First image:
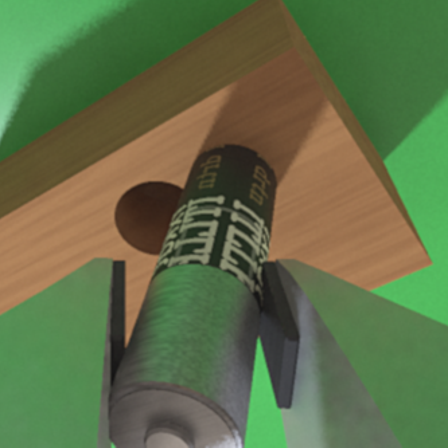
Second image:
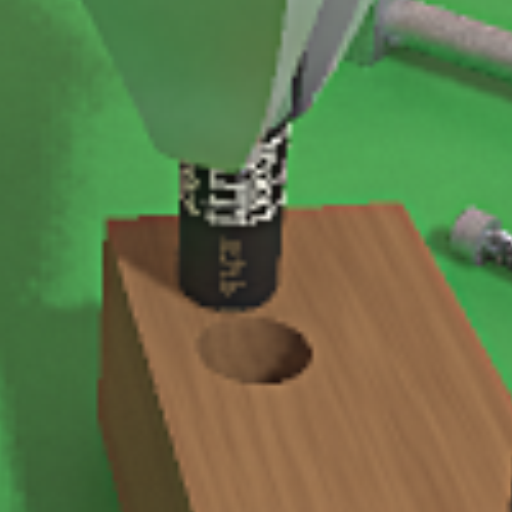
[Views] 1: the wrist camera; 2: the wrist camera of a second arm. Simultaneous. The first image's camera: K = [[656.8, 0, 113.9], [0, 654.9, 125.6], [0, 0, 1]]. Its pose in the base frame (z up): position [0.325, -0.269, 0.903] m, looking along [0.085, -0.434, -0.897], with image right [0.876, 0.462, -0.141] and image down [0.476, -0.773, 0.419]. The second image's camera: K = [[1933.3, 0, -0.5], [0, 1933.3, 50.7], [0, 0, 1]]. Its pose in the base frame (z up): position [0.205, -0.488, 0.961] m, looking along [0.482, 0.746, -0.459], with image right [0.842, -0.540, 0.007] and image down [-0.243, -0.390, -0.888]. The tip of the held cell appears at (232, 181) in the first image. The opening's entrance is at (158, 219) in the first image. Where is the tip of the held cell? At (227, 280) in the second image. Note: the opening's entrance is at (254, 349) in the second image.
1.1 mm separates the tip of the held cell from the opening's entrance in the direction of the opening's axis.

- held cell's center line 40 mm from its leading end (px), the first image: (188, 362)
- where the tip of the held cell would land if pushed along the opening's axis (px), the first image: (232, 178)
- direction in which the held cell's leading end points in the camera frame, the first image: [0.28, -0.44, 0.86]
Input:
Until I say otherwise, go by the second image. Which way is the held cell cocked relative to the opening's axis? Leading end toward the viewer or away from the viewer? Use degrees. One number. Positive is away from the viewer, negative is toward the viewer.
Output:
+8
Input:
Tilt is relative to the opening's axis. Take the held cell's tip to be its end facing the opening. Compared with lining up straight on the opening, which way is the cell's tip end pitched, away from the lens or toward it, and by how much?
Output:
Away from the lens, 8°
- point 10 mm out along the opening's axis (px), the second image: (259, 288)
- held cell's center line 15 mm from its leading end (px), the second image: (231, 198)
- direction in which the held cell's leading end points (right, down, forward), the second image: [0.03, 0.82, 0.58]
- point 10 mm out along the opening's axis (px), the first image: (153, 253)
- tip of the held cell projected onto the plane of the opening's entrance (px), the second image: (227, 286)
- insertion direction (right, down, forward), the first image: [0.14, -0.42, 0.90]
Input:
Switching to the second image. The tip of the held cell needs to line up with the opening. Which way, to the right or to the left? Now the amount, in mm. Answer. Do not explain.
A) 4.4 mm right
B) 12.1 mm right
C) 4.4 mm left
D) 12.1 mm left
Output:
A
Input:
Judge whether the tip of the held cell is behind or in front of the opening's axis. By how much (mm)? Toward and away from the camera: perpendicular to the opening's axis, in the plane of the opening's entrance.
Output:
behind, 14.6 mm
